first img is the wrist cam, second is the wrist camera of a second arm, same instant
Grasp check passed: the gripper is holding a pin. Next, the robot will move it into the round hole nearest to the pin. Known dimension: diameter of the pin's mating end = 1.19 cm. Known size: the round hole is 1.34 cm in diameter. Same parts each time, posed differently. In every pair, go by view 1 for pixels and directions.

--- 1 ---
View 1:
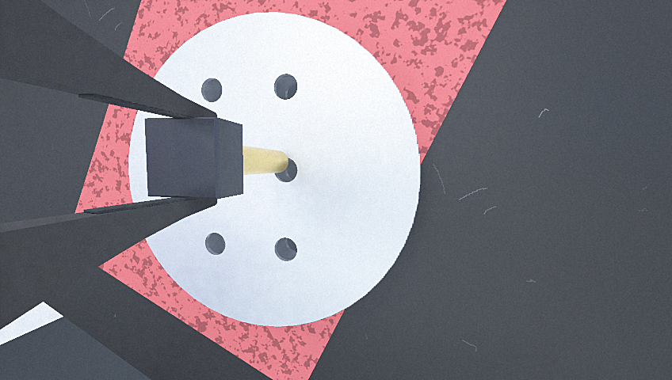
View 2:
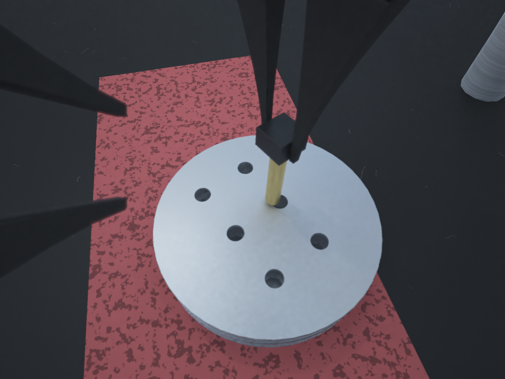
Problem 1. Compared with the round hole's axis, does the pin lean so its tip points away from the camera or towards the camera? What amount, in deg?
2° away
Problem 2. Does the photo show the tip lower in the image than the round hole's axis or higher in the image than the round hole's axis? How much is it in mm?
4.5 mm higher
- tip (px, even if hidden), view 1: (278,161)
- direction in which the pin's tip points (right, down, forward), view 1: [0.17, -0.08, 0.98]

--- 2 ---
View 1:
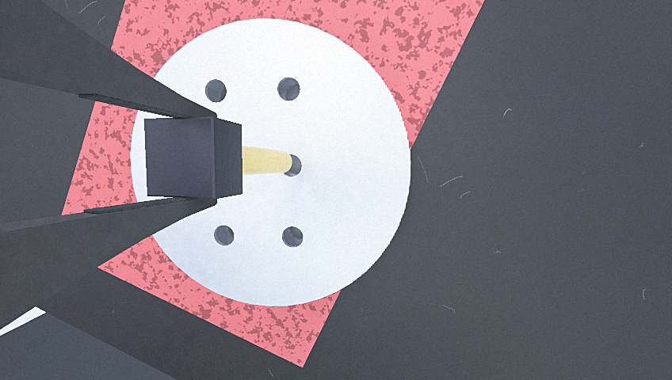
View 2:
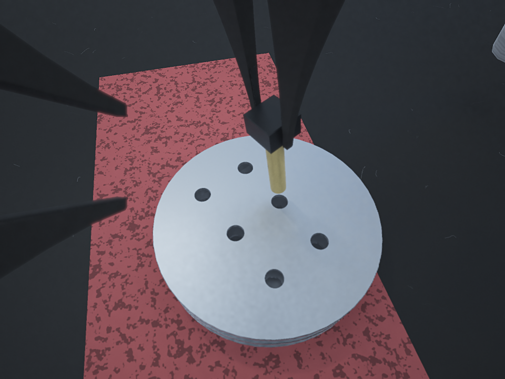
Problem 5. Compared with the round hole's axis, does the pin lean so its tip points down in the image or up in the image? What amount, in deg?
3° down
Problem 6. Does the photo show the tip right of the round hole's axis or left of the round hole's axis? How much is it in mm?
0.2 mm left
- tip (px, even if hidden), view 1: (282,161)
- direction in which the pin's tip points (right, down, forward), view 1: [0.21, -0.08, 0.97]

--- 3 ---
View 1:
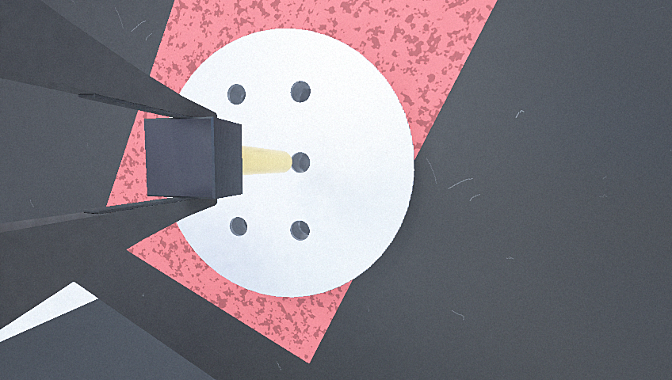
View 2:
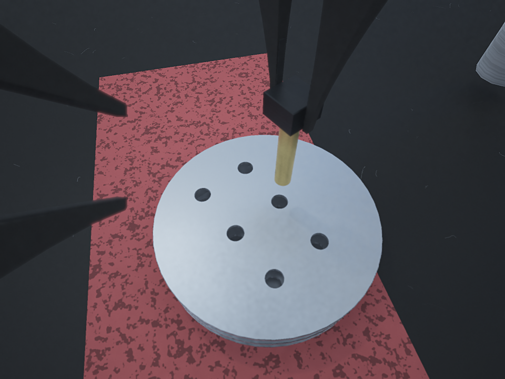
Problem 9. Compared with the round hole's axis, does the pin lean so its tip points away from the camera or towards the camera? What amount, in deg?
0°
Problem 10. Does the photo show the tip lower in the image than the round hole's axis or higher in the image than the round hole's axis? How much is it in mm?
0.0 mm
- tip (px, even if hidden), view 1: (282,161)
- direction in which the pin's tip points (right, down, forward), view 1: [0.21, -0.08, 0.97]

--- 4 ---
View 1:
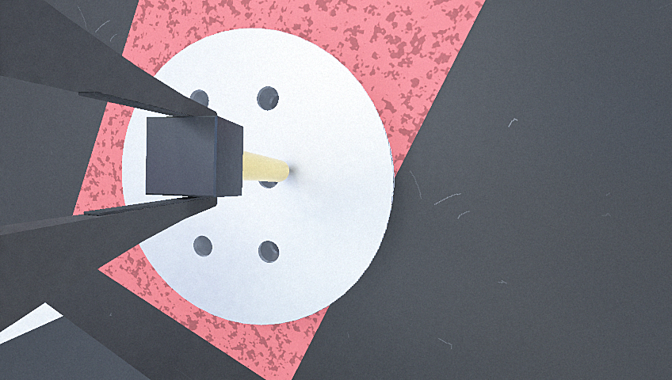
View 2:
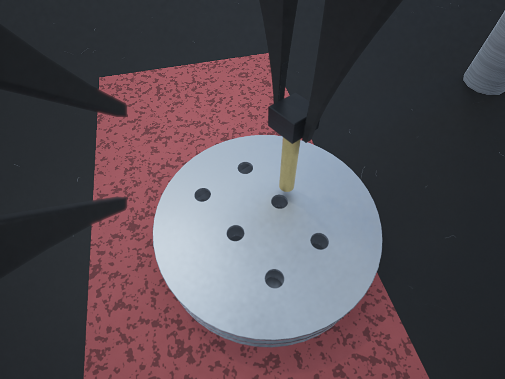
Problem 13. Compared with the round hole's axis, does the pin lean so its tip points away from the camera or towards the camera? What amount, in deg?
2° away
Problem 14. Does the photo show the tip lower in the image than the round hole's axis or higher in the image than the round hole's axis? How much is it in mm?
2.8 mm higher
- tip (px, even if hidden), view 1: (279,171)
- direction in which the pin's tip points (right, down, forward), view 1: [0.18, -0.01, 0.98]

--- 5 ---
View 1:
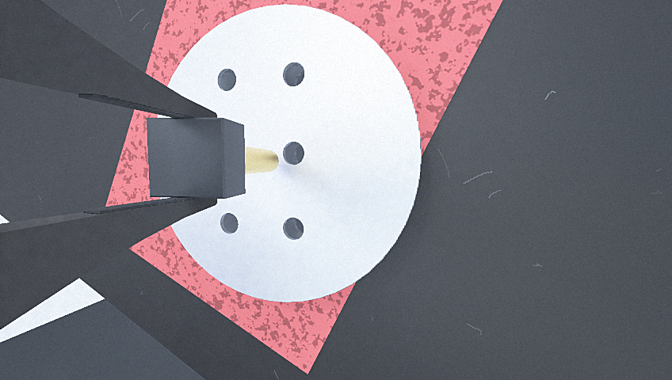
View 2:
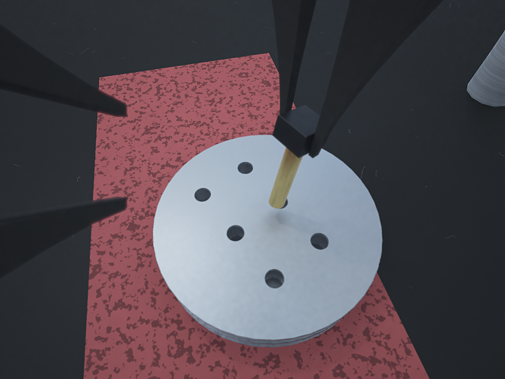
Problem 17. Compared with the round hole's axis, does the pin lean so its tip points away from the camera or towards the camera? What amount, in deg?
12° away
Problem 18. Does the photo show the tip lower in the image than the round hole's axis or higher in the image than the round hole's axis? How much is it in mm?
5.2 mm lower
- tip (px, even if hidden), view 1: (268,161)
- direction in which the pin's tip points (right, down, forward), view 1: [0.08, -0.09, 0.99]

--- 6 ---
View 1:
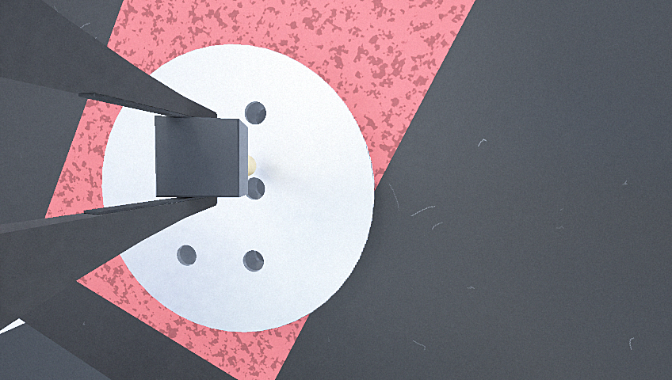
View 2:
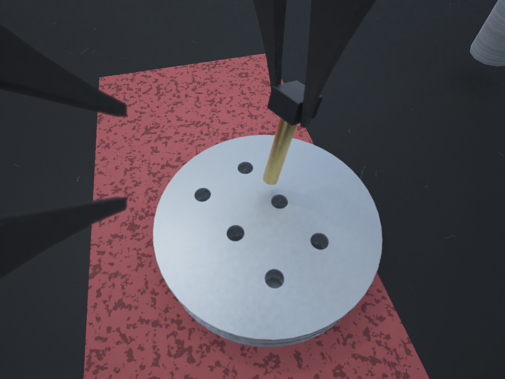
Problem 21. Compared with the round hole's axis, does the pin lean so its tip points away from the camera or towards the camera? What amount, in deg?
16° away
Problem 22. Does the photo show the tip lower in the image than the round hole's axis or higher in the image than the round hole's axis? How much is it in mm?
13.3 mm higher
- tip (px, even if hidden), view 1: (245,165)
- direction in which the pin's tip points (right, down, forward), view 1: [-0.13, -0.05, 0.99]
